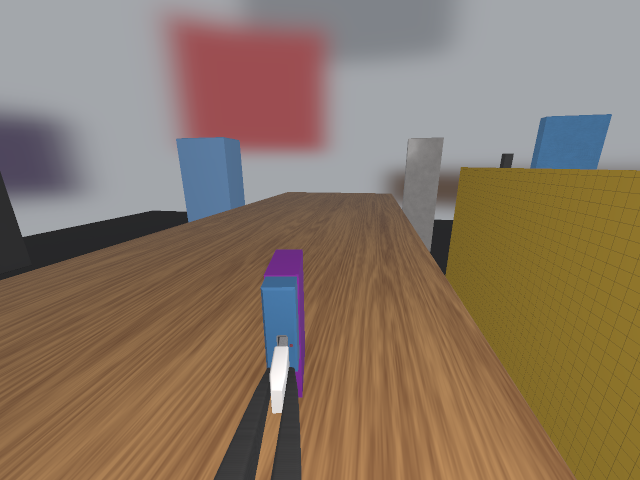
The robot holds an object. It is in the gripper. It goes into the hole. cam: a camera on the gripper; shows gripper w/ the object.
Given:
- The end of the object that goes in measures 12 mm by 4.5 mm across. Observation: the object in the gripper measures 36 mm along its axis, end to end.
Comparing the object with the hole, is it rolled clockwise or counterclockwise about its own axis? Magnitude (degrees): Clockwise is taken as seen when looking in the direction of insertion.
0°

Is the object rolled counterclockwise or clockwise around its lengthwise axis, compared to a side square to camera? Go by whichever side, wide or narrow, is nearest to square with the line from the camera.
Counterclockwise

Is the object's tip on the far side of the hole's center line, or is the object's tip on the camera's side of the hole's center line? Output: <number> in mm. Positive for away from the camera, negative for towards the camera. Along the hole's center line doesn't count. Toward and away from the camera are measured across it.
-2.3

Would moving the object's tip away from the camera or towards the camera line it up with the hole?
Away
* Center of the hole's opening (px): (282, 345)
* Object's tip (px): (284, 345)
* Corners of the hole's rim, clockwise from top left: (277, 336), (286, 336), (286, 354), (278, 354)
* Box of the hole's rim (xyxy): [277, 336, 286, 354]
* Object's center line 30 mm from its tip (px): (278, 389)
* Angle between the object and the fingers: 3°
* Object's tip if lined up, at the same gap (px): (281, 348)
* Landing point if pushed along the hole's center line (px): (284, 342)
